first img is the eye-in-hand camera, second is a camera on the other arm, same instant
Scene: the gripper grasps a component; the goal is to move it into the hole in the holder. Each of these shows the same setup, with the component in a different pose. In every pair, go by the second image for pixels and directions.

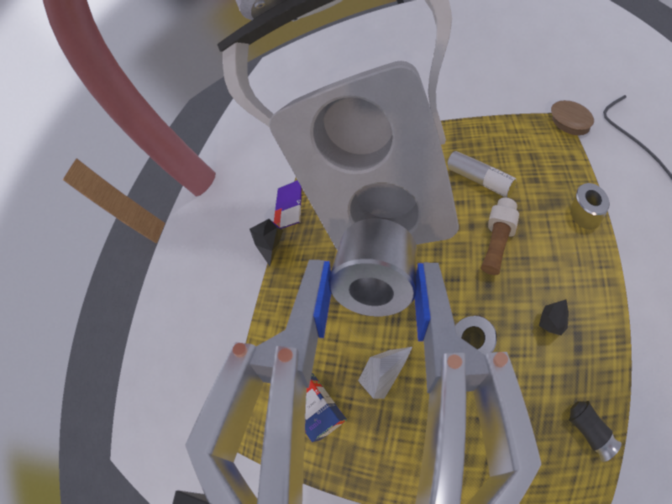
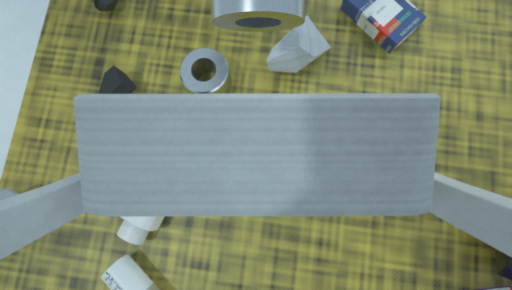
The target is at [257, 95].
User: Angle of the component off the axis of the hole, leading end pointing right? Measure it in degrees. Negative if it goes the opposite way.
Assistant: 0

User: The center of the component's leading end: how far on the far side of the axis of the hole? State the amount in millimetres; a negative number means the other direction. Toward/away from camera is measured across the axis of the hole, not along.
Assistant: 0
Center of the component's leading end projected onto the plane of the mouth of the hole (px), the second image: [258, 95]
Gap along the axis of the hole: 27 mm

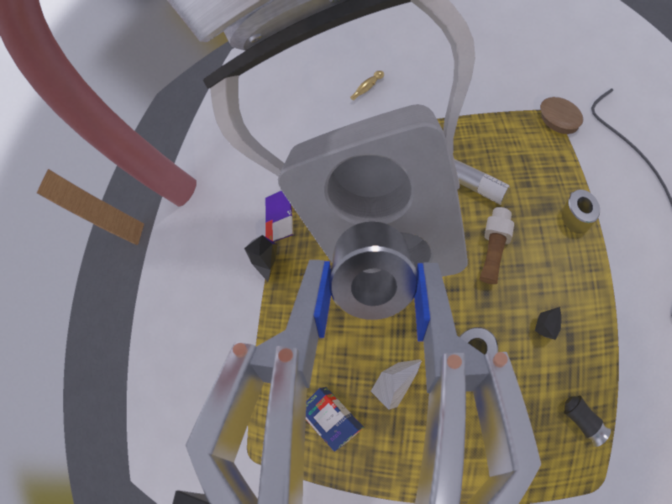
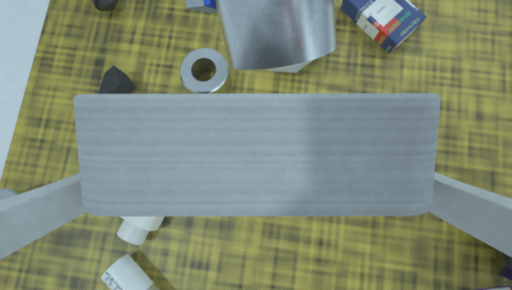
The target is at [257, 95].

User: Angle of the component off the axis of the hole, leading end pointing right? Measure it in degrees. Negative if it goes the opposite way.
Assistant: 10

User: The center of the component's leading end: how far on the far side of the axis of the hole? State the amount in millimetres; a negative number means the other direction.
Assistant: -19
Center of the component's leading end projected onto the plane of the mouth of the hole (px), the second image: [281, 94]
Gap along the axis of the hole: 13 mm

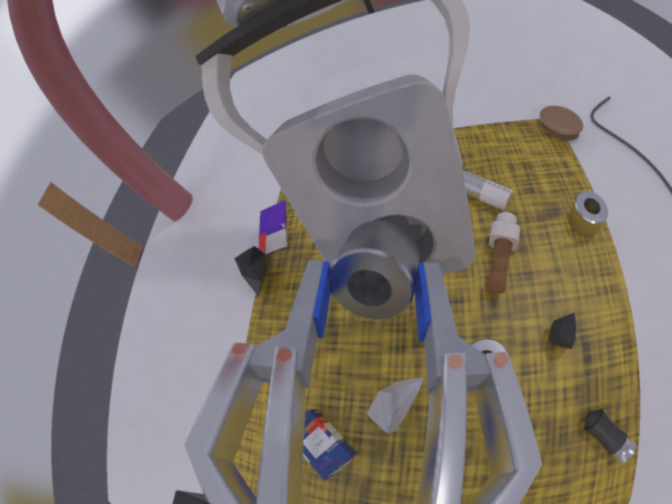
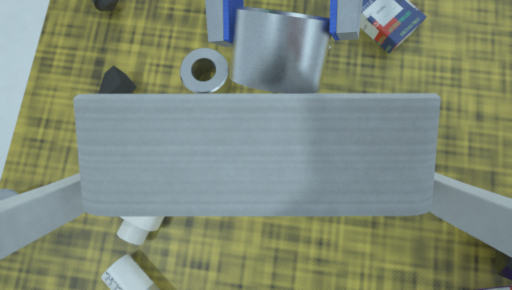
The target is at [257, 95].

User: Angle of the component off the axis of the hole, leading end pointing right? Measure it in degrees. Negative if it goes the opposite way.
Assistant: -8

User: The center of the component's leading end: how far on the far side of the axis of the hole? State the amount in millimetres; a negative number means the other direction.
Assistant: -2
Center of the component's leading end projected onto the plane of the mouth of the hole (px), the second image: [274, 94]
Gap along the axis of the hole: 5 mm

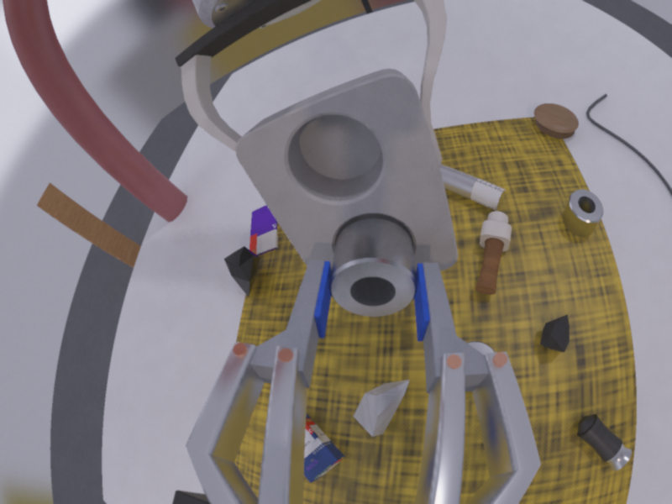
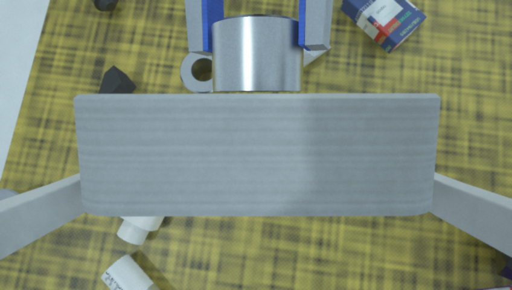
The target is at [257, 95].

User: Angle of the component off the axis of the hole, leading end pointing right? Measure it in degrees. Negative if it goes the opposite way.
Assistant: 0

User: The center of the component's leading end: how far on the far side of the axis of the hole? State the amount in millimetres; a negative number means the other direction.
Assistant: 0
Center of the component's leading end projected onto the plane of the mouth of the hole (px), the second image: [257, 95]
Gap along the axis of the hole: 1 mm

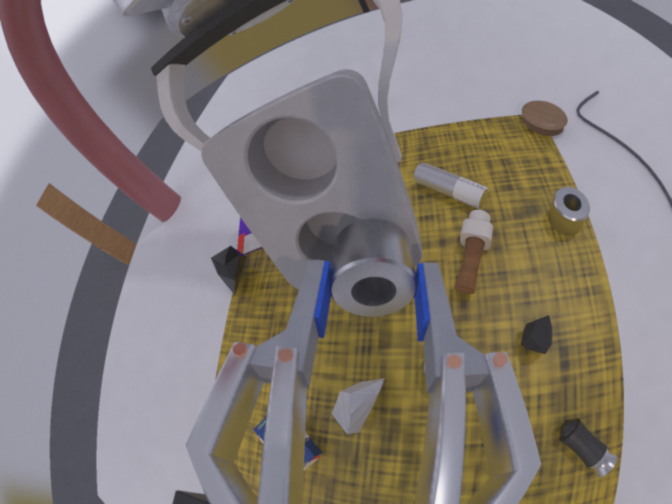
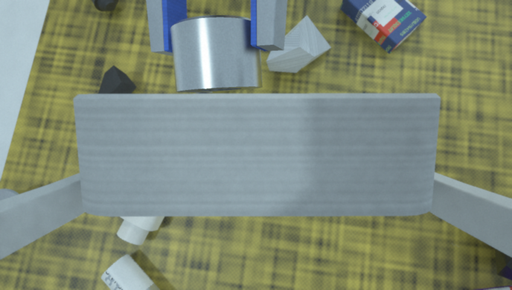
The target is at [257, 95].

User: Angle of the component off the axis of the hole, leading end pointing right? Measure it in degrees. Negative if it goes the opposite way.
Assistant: 3

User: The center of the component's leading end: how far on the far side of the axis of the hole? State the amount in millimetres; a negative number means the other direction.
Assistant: 6
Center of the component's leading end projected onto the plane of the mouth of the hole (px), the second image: [219, 95]
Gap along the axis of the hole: 2 mm

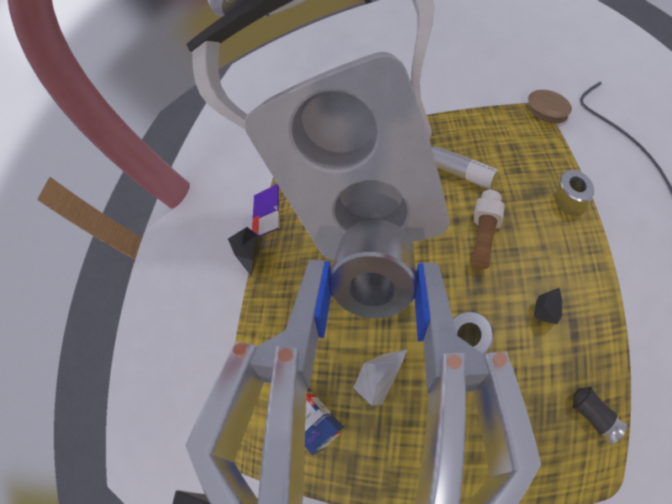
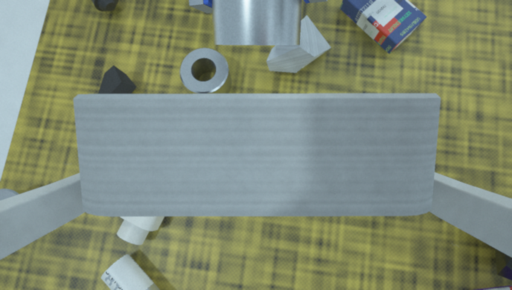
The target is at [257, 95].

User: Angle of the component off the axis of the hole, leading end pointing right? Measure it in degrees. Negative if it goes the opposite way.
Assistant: 0

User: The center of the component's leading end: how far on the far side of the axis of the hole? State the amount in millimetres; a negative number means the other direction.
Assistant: 8
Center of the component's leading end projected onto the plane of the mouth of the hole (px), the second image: [256, 95]
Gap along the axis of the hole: 20 mm
